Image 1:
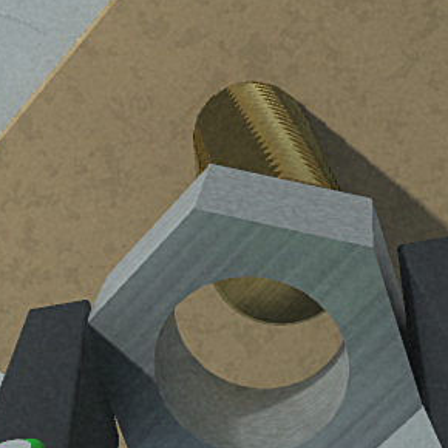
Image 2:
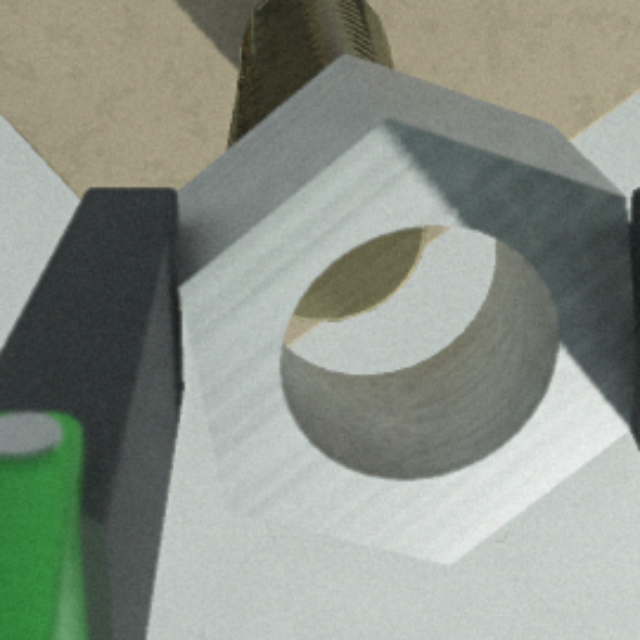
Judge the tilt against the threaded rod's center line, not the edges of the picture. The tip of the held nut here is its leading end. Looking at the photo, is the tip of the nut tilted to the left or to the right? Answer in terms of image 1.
To the right.
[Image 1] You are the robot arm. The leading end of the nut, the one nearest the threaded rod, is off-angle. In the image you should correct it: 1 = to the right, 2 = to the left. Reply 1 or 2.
2
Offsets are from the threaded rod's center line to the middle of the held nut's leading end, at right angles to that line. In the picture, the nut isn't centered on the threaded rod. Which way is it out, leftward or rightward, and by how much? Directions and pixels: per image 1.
Leftward, 5.0 mm
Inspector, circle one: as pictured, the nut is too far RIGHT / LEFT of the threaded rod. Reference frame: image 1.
Left
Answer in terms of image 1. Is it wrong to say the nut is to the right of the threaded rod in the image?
Yes
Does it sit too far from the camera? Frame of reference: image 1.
Yes.
